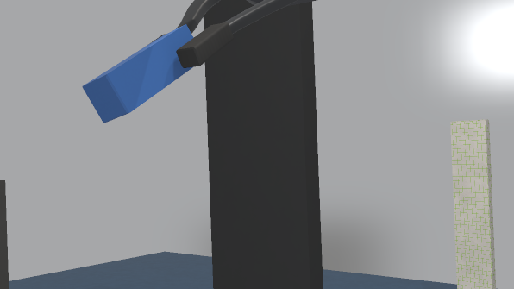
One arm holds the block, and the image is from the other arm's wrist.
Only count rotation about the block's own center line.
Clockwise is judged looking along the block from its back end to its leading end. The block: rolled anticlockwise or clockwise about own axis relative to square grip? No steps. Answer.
clockwise
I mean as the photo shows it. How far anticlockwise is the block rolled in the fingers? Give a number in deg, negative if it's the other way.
12
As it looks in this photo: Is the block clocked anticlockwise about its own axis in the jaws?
yes
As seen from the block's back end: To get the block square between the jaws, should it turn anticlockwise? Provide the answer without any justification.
yes
